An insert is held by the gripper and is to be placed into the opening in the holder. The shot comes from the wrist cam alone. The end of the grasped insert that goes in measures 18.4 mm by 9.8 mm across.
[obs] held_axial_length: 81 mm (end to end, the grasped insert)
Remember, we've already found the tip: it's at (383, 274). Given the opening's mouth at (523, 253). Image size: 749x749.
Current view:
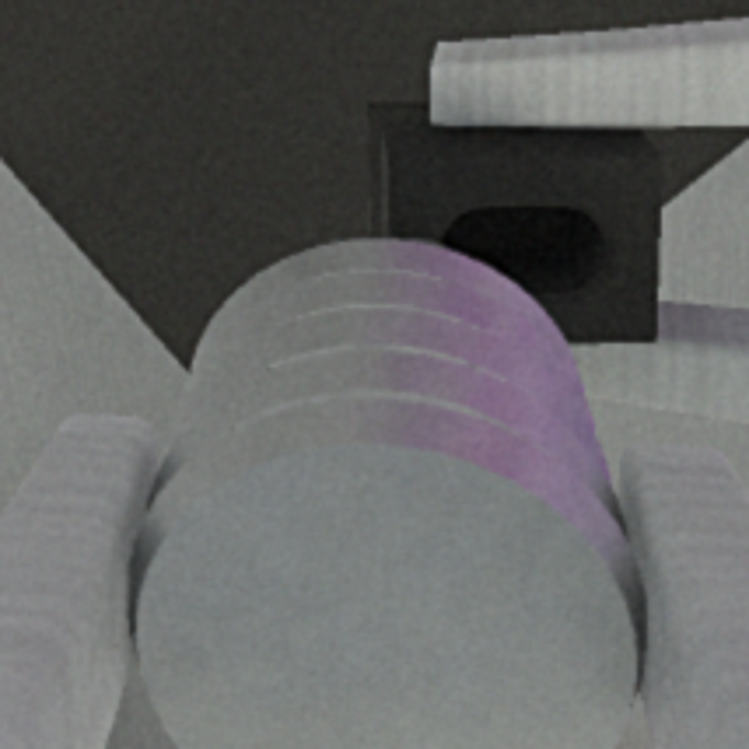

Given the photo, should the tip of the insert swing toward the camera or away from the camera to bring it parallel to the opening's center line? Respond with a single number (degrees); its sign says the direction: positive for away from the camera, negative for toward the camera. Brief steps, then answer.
If it were straight, the insert would be seen about 22° from end-on
It's seen about 19° from end-on
Its rear end leans 22 - 19 = 3° toward the camera, so its tip points away from the camera
Final answer: -3

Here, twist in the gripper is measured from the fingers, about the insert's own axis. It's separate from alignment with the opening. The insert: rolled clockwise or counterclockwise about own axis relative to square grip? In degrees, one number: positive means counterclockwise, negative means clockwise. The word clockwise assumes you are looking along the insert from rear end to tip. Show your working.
Across its tip, its midline runs from (312, 271) to (456, 276)
Square in the fingers, that would run from (312, 271) to (456, 276)
So it's rolled about 0°
Final answer: 0

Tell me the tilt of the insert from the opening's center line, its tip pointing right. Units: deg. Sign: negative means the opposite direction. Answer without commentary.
+3

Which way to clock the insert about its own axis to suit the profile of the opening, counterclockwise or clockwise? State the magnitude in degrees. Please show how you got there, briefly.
Across its tip, its midline runs from (312, 271) to (456, 276)
Matched to the opening, that would run from (312, 273) to (456, 274)
So it's rolled about 1° clockwise
Final answer: 1° counterclockwise
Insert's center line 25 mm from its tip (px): (382, 352)
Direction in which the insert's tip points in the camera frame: [0.17, -0.21, 0.96]
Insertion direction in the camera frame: [0.11, -0.25, 0.96]
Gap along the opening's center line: 7.8 mm
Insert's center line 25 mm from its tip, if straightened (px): (396, 363)
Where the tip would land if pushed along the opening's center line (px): (380, 251)
